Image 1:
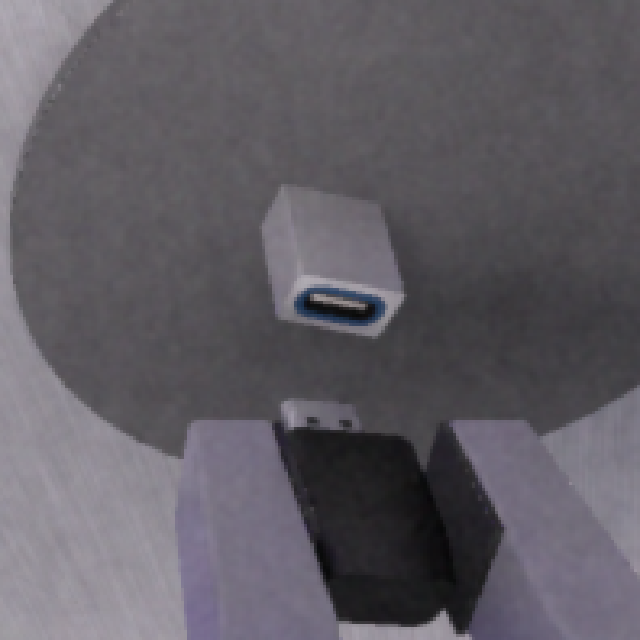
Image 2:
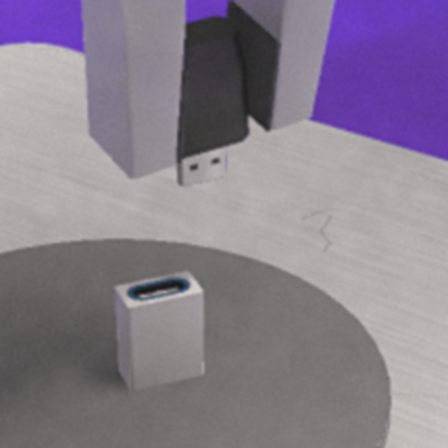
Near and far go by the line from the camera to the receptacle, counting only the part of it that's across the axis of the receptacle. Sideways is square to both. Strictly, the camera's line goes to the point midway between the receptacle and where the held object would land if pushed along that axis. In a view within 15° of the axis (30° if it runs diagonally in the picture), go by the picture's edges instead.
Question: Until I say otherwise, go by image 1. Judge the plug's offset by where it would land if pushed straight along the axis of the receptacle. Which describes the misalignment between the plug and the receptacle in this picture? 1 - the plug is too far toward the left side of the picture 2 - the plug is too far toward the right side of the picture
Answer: 1
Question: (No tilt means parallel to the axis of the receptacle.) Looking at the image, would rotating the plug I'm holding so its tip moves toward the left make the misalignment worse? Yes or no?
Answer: Yes
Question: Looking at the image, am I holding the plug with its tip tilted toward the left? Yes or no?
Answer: Yes
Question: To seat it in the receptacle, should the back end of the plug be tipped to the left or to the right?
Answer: left
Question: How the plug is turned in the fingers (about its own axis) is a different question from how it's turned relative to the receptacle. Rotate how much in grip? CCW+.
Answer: +9.5°
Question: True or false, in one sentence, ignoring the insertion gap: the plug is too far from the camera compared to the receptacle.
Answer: False, it is not too far from the camera.
